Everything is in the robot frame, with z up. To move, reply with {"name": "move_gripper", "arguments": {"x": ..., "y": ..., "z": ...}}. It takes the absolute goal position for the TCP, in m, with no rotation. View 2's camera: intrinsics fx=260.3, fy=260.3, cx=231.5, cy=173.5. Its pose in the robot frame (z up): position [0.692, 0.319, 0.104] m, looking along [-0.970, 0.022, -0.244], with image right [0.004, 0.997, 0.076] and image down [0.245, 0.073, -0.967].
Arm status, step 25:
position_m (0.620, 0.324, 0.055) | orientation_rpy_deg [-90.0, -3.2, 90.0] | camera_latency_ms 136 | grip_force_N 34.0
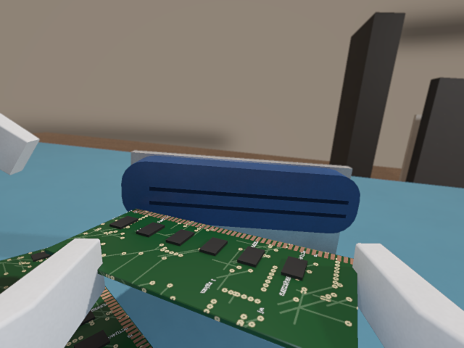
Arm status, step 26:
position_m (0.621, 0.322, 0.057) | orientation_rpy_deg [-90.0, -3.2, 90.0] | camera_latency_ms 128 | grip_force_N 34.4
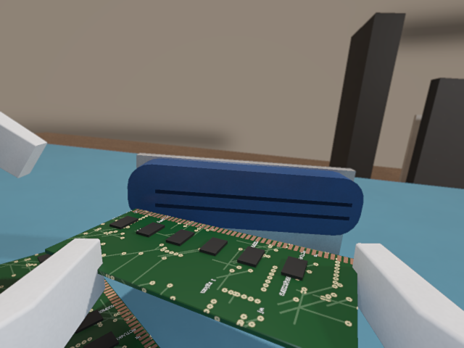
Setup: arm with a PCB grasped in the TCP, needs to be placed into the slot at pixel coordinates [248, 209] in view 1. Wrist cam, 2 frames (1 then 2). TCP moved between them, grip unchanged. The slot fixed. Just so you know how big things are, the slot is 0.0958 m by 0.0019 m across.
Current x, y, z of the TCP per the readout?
(0.621, 0.322, 0.057)
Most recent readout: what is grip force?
34.4 N
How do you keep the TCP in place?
{"name": "move_gripper", "arguments": {"x": 0.621, "y": 0.322, "z": 0.057}}
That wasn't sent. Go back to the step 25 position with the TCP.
{"name": "move_gripper", "arguments": {"x": 0.620, "y": 0.324, "z": 0.055}}
